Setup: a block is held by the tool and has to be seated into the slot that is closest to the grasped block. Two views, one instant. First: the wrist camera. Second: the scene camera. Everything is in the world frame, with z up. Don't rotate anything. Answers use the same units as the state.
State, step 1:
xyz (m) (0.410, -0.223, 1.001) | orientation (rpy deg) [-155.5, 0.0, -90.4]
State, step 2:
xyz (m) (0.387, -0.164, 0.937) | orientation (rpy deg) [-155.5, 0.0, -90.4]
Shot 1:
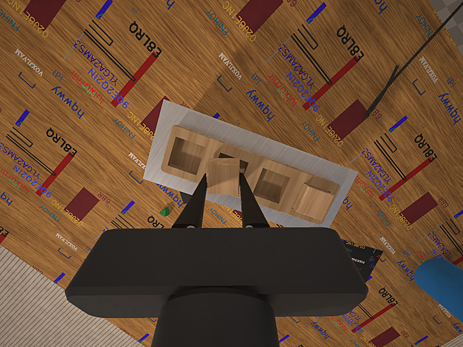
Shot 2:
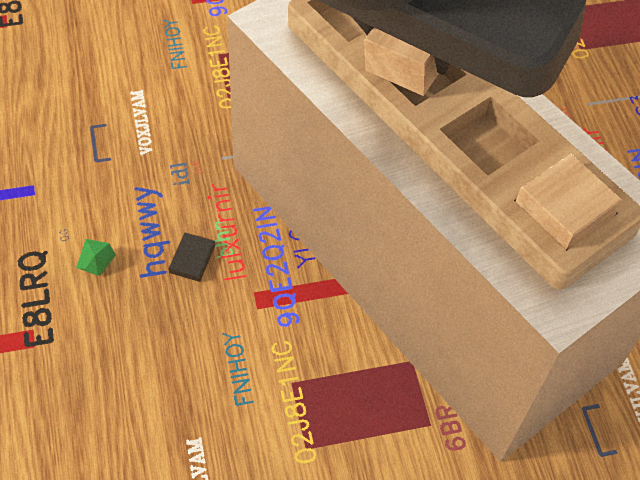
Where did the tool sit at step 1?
(0.410, -0.223, 1.001)
